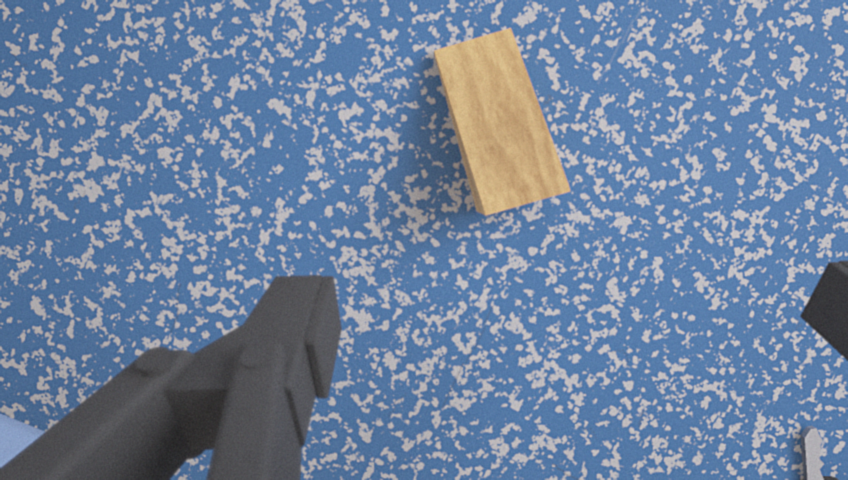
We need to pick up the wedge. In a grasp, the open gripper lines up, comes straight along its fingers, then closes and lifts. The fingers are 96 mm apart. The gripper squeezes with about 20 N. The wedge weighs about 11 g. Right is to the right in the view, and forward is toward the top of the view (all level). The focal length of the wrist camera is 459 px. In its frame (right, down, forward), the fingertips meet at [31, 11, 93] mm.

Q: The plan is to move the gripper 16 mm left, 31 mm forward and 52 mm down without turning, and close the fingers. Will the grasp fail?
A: No

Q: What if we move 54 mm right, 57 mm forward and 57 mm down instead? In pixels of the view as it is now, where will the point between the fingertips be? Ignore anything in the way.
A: [694, 76]

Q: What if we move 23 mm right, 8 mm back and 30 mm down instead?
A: [621, 299]
